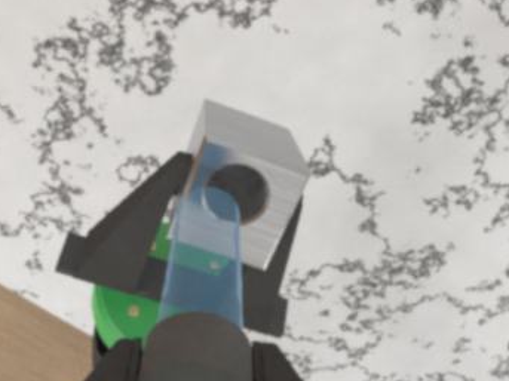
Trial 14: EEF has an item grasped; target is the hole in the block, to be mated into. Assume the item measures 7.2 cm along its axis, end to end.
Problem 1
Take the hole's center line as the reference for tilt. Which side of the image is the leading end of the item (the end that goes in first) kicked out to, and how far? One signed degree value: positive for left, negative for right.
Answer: -2.2°

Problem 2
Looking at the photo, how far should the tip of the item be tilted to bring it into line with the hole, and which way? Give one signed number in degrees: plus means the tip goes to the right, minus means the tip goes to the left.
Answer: -2.2°

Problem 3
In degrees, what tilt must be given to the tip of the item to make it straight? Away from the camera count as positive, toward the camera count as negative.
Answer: +3.6°

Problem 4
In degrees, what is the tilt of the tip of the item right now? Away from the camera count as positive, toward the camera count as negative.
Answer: -3.6°

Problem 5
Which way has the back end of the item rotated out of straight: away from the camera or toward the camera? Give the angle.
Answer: Away from the camera, 3.6°

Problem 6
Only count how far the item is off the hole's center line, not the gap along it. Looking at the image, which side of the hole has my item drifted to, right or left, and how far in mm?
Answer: Left, 9 mm

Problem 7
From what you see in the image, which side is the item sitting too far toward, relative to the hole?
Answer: The left

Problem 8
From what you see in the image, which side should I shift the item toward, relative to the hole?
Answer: The right
